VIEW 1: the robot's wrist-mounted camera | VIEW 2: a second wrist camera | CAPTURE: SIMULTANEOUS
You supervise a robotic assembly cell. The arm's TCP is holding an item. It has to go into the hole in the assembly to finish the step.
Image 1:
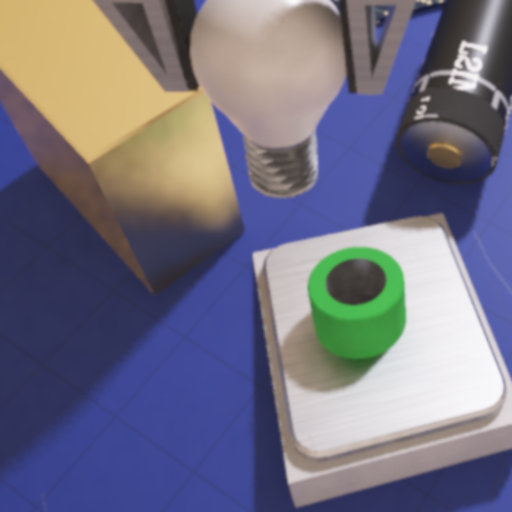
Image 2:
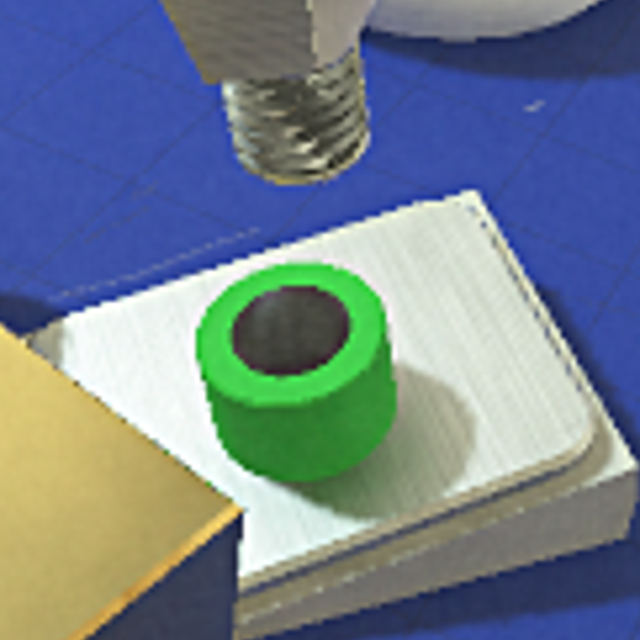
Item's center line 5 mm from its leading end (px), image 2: (296, 100)
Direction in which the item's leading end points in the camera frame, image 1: [-0.06, 0.73, 0.68]
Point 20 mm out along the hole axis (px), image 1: (348, 213)
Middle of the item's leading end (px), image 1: (284, 176)
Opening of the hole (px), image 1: (356, 281)
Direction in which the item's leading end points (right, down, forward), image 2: [0.01, 0.78, 0.62]
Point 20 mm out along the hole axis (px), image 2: (264, 195)
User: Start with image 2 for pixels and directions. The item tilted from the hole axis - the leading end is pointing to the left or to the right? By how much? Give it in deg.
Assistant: Left, 1 deg
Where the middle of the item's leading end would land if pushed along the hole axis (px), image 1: (307, 301)
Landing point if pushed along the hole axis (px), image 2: (345, 393)
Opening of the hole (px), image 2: (290, 329)
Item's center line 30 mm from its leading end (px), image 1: (269, 30)
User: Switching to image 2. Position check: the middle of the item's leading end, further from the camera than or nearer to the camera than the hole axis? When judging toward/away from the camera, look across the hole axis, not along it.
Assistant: Nearer
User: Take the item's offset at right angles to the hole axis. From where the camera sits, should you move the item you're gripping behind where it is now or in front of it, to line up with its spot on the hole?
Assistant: Behind
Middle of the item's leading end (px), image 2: (303, 145)
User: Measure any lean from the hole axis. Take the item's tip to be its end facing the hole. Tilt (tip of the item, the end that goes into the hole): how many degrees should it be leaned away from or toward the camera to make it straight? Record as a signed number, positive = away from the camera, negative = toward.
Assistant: 4°
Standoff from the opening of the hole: 34.6 mm
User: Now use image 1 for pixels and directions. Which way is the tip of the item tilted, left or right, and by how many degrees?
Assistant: Left, 3 degrees
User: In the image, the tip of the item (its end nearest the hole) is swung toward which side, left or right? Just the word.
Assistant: left
